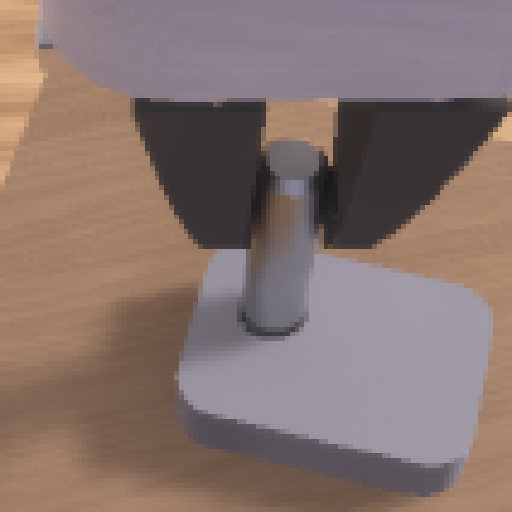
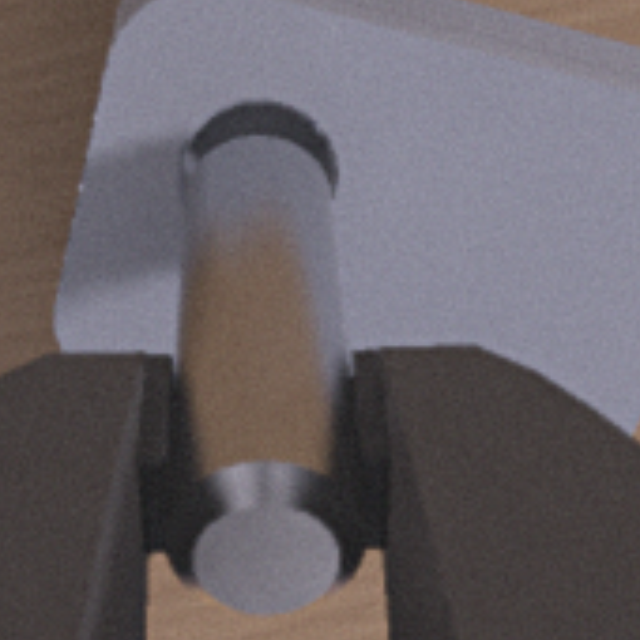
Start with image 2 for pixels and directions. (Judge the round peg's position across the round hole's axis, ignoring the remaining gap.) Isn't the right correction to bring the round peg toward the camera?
Yes

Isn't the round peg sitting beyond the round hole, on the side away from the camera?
Yes

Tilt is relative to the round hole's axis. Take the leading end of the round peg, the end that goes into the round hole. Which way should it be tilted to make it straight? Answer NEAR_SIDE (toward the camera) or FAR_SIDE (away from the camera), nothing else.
FAR_SIDE
